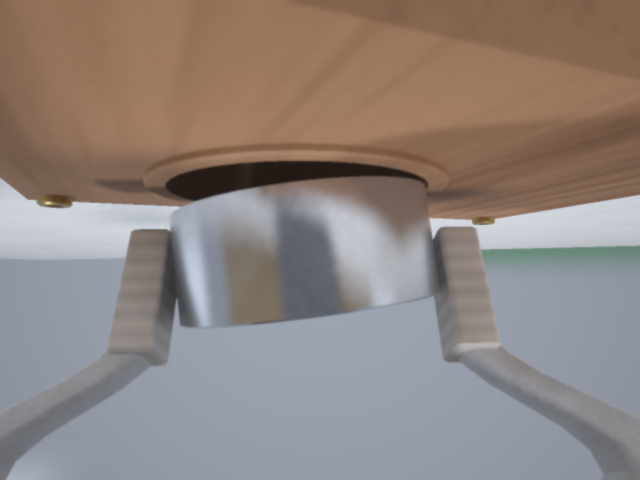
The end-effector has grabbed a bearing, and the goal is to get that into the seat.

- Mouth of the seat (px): (298, 192)
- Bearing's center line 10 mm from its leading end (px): (305, 264)
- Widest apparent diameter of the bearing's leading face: 258 px
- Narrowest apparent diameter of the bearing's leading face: 40 px
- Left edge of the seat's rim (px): (170, 192)
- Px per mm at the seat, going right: 5.7
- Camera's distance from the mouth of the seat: 8.3 cm
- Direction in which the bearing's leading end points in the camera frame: [-0.13, -0.99, 0.08]
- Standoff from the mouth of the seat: 2.7 mm
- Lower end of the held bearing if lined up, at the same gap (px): (298, 207)
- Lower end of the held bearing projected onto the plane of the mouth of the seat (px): (298, 191)

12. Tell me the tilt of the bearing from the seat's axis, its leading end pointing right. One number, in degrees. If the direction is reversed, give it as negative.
-7
